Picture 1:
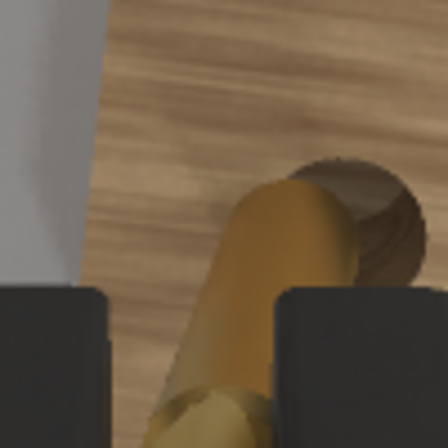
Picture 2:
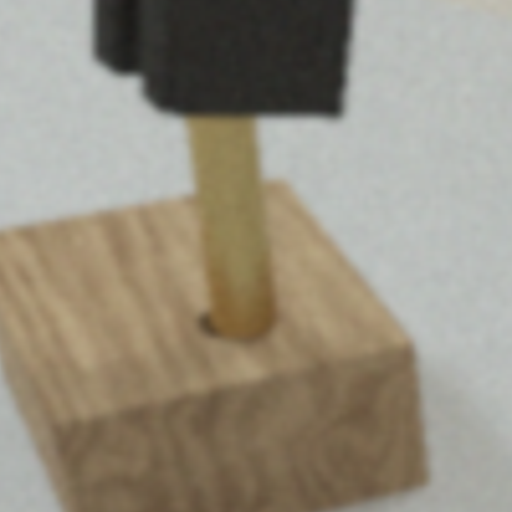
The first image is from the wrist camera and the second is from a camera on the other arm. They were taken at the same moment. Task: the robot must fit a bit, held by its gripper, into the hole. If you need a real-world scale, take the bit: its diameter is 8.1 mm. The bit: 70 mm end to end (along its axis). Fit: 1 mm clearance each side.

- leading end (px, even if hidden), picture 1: (293, 239)
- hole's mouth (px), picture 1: (342, 238)
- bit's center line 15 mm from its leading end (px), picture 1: (263, 335)
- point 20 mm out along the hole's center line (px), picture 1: (345, 368)
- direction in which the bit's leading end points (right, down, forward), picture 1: [0.14, -0.24, 0.96]
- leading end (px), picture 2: (245, 326)
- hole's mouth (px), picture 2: (237, 320)
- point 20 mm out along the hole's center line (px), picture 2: (212, 173)
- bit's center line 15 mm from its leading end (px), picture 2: (233, 221)
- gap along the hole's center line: 0 mm
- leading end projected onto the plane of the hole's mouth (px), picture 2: (246, 329)
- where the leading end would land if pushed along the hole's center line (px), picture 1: (293, 236)
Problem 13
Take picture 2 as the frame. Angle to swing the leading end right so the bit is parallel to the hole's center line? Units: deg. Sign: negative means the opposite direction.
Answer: 2
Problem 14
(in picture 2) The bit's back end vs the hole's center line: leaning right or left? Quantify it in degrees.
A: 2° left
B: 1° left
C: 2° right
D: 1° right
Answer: C
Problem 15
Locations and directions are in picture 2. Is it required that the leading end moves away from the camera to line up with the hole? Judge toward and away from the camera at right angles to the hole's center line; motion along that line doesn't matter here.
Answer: yes
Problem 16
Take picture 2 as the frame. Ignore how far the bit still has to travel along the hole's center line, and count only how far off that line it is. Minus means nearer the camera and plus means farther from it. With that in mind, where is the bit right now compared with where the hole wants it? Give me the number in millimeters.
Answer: -3 mm
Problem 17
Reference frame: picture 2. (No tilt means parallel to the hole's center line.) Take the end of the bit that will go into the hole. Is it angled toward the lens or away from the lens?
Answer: Away from the lens
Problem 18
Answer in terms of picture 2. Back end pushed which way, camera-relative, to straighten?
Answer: Away from the camera.
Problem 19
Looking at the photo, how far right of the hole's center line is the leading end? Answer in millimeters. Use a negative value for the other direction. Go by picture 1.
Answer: -3
